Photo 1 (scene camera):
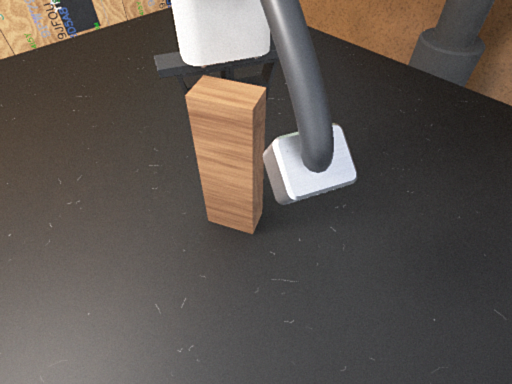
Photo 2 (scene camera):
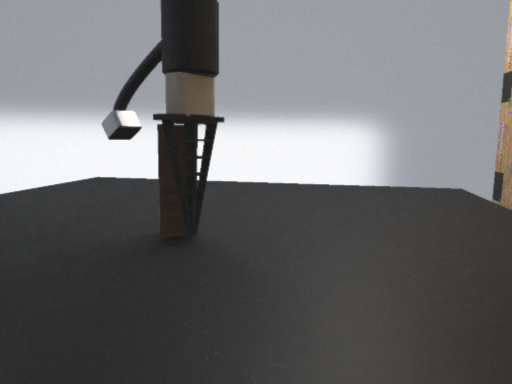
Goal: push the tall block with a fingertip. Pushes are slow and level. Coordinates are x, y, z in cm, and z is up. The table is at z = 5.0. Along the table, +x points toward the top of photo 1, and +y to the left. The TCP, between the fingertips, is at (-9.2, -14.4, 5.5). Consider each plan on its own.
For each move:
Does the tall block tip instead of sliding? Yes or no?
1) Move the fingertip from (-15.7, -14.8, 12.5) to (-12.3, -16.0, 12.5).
Yes
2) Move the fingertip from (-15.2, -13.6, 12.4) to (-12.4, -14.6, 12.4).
Yes
